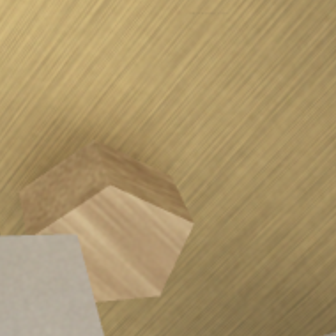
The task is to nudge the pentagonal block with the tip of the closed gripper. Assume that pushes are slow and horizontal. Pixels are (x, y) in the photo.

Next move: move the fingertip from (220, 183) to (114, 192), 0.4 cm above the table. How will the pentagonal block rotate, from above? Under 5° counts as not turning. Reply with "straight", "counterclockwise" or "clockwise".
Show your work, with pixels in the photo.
In the photo, it goes mostly left.
The center of mass is at (102, 226). Projected to the push's height, it's at (98, 211).
The push's line passes above the center of mass.
Pushing left, above the center of mass, turns it counterclockwise.
Answer: counterclockwise
